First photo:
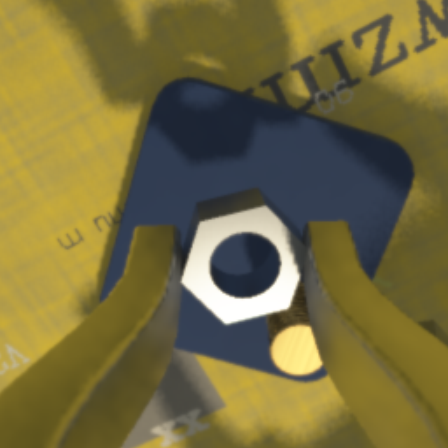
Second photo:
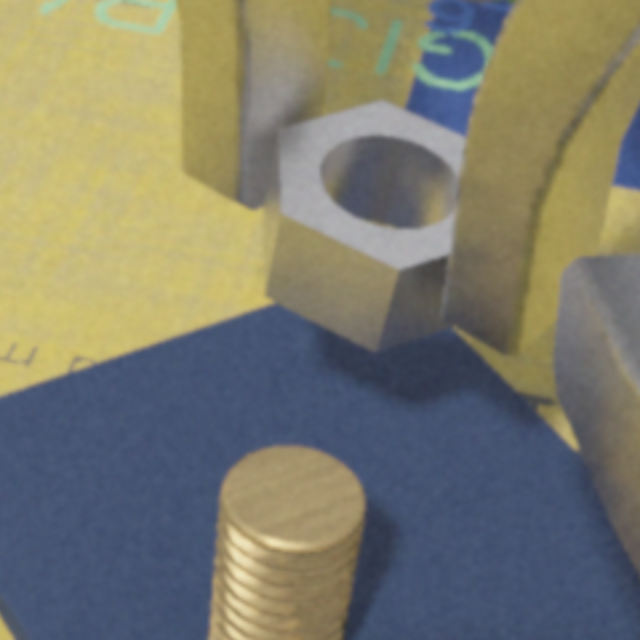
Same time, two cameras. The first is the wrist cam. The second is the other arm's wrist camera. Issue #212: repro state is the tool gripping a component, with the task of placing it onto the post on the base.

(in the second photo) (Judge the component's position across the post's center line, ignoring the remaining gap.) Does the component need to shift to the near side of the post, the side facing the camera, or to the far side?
near
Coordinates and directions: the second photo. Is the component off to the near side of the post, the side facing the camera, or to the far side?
far
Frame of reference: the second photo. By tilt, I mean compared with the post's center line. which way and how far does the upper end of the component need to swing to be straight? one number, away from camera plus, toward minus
+3.3°
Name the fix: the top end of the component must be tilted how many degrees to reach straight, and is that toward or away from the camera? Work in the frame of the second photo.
3.3 degrees away from the camera
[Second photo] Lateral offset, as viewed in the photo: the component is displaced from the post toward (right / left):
Right
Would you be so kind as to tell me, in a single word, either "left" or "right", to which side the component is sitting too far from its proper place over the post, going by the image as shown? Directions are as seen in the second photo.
right
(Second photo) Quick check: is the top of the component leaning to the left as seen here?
No.
